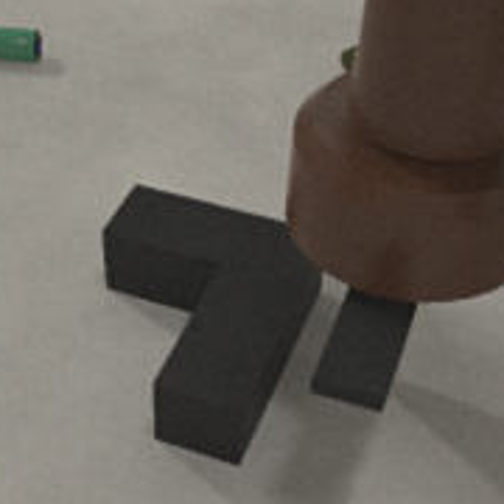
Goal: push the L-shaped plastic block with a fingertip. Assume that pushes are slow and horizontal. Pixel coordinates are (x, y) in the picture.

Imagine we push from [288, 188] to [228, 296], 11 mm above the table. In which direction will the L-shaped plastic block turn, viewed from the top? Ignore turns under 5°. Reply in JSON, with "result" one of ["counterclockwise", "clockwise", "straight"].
{"result": "straight"}
